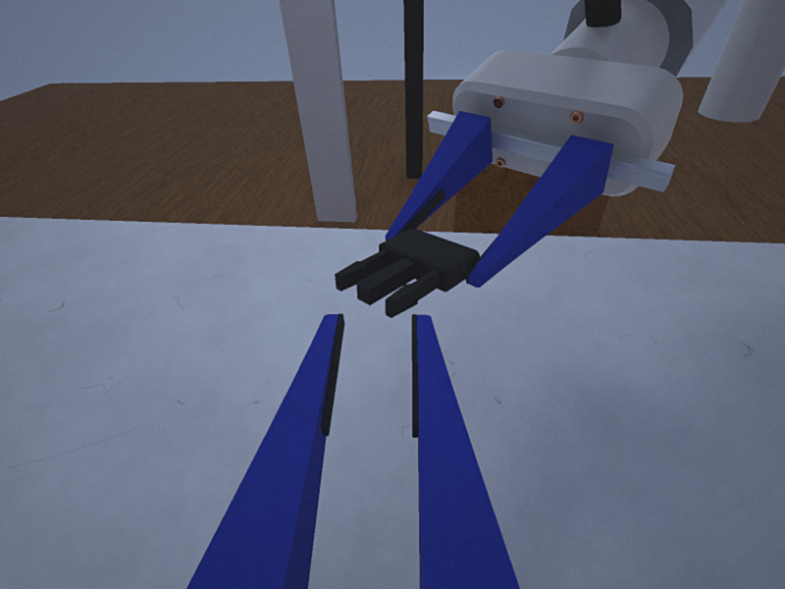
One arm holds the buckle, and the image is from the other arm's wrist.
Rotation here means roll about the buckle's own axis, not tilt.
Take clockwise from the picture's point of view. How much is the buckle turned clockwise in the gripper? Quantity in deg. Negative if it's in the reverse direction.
-4
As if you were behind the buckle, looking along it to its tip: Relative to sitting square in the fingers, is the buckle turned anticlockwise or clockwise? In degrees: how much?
4 deg clockwise
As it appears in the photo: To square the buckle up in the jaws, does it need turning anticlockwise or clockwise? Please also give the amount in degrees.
4 deg clockwise
